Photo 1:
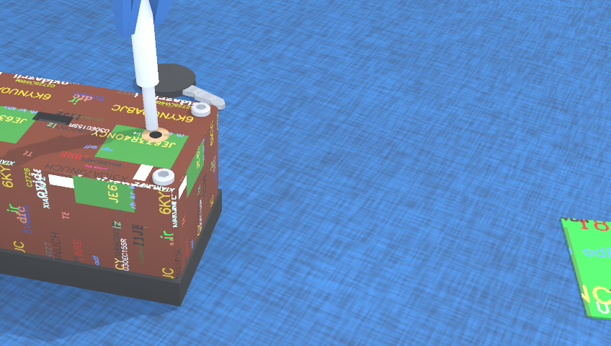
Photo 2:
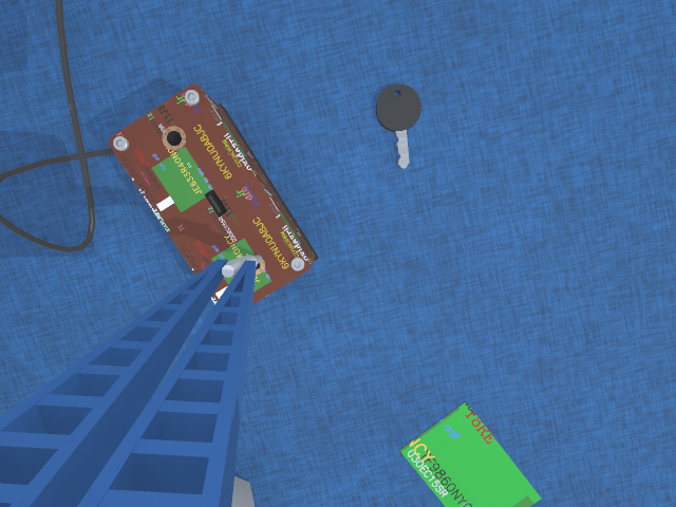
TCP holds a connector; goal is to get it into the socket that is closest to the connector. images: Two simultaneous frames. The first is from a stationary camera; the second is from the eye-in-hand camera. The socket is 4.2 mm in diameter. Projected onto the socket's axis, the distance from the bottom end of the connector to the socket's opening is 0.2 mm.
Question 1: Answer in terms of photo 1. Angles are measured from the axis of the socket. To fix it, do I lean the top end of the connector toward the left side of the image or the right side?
Right side

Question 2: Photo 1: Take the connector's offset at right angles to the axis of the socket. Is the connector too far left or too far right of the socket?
left

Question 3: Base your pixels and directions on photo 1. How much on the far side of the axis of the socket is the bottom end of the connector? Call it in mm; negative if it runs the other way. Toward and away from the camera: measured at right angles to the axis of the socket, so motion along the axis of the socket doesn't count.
+3

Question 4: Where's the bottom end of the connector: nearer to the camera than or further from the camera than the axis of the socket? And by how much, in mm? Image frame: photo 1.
3 mm further

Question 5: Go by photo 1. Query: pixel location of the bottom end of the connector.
(152, 128)

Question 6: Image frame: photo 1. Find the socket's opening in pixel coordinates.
(155, 134)

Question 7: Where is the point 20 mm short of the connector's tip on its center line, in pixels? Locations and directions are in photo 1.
(147, 76)

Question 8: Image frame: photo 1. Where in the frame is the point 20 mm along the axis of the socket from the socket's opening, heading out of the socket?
(153, 82)

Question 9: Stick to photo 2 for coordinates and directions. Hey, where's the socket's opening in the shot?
(256, 265)

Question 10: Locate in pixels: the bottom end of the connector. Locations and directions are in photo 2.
(258, 258)

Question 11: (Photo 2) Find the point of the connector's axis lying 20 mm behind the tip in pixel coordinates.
(248, 263)

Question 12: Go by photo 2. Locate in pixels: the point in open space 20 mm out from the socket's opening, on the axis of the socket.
(246, 271)

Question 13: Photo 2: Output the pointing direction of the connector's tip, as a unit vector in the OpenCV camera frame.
[0.02, -0.08, 1.00]

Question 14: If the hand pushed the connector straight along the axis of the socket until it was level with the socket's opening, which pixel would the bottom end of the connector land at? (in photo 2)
(258, 258)

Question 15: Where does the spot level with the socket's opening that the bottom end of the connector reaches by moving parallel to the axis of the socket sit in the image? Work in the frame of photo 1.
(152, 129)

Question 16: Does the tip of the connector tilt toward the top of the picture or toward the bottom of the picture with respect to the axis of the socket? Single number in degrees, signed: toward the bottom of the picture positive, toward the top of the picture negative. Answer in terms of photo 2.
+1

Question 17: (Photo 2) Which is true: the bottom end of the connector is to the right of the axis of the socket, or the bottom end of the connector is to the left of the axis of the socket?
right

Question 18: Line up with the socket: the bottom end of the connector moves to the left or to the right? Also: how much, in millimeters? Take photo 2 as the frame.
1 mm left
